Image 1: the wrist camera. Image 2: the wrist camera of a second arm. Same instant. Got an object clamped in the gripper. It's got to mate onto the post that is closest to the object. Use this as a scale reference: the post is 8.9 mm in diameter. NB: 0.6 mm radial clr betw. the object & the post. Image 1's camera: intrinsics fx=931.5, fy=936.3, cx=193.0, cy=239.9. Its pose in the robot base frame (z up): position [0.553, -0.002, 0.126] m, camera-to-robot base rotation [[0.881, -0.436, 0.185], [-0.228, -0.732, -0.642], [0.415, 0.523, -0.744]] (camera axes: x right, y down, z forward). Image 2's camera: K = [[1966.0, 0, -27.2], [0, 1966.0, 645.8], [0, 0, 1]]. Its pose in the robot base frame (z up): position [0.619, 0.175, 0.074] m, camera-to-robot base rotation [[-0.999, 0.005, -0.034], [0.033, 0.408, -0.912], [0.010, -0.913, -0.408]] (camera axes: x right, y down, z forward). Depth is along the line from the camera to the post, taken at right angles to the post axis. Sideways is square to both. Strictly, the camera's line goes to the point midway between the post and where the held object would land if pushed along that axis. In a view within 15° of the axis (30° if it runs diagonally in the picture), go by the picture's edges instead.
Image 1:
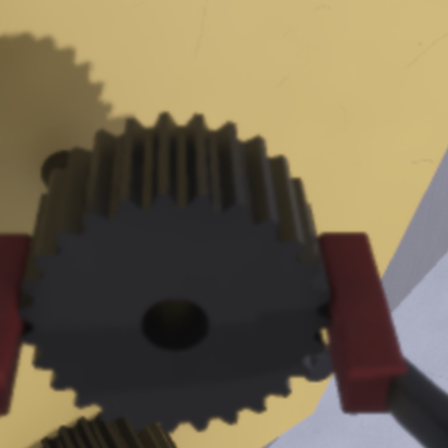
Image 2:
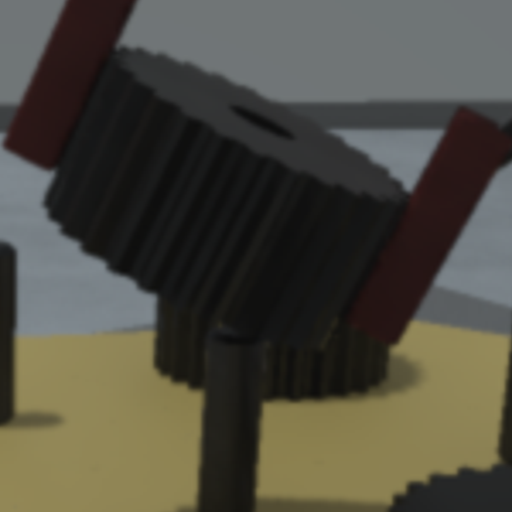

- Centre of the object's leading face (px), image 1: (175, 234)
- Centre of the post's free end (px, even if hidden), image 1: (115, 252)
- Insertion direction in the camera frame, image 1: [-0.42, -0.52, 0.74]
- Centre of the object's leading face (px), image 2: (187, 268)
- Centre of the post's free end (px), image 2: (237, 329)
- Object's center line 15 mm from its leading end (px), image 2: (236, 171)
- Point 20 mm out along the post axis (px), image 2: (246, 192)
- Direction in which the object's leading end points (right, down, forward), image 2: [-0.40, 0.80, 0.44]
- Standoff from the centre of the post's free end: 10.5 mm
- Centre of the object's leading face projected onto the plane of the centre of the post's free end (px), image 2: (183, 341)
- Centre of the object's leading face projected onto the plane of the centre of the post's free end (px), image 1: (150, 203)
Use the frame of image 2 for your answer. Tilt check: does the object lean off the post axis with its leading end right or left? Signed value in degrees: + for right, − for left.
-24
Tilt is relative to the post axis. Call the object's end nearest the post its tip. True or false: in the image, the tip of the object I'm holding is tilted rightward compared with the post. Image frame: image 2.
False
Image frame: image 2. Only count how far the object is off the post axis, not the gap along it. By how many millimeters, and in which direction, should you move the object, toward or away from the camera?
7.7 mm away from the camera
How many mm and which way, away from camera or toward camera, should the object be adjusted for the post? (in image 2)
7.7 mm away from the camera.
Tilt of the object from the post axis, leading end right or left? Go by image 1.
Right
